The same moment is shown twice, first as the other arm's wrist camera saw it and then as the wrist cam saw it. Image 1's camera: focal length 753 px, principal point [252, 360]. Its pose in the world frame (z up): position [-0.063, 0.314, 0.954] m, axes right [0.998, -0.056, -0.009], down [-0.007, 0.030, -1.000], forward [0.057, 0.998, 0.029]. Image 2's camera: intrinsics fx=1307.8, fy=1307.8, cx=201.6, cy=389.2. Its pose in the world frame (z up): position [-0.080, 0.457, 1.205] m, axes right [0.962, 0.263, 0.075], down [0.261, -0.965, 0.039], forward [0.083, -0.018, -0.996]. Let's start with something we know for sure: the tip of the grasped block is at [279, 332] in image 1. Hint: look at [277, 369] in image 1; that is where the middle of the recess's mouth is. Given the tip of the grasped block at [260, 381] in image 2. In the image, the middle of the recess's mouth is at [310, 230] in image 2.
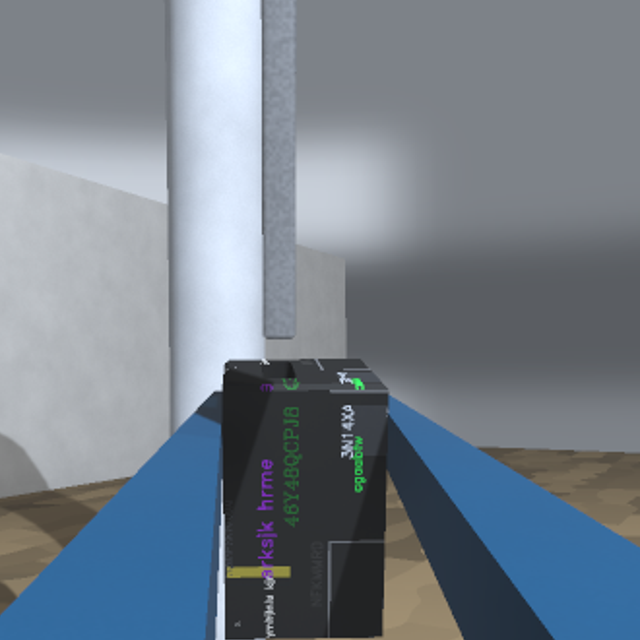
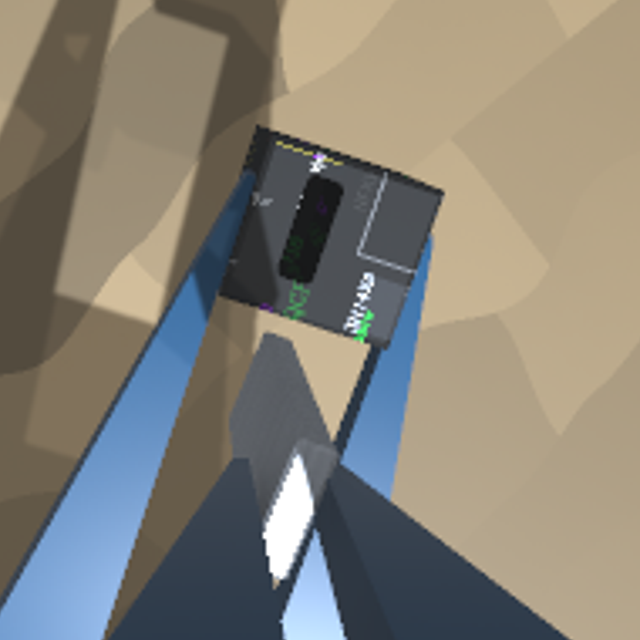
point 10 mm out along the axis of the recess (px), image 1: [277, 326]
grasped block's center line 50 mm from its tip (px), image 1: [279, 56]
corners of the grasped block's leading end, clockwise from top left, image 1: [268, 326], [290, 326], [291, 339], [266, 339]
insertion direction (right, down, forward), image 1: [0.01, 0.99, 0.17]
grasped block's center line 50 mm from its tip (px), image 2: [278, 456]
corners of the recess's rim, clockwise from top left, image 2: [309, 172], [346, 184], [310, 286], [274, 275]
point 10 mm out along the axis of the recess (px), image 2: [315, 236]
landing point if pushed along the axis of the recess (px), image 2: [256, 367]
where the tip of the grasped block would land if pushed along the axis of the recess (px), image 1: [279, 396]
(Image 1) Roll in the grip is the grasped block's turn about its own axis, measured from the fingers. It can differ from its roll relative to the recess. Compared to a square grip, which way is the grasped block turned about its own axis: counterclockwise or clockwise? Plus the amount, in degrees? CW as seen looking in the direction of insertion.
clockwise, 21°
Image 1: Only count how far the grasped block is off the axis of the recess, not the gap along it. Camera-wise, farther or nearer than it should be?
Nearer
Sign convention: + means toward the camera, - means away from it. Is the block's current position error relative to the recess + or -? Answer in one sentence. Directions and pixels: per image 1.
The error is +.
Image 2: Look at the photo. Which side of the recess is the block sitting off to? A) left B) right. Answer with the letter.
A
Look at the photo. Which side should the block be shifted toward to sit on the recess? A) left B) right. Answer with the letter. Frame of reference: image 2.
B
